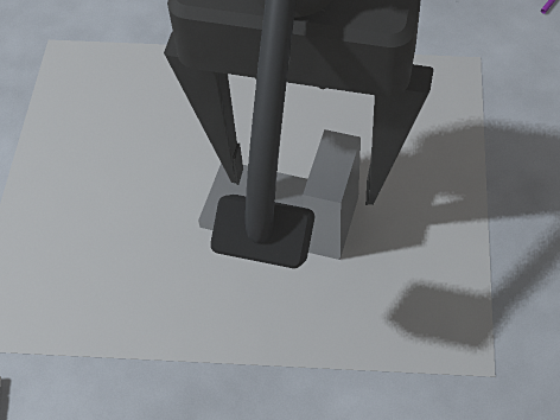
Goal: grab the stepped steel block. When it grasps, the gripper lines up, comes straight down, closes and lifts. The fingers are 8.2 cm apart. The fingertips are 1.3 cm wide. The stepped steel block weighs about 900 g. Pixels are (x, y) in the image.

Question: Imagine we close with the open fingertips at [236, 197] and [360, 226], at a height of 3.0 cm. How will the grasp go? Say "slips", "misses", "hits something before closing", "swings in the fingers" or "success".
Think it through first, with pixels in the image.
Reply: Way in: clear.
The fingers overlap it by 4.0 cm from their tips.
Width at the pads: 2.3 cm
Once gripped, the pads press on it head-on.
Weight: about 900 g
Center of mass: [311, 198], 2.0 cm horizontally from the middle of where it's gripped
The pads can hold that.
Answer: success
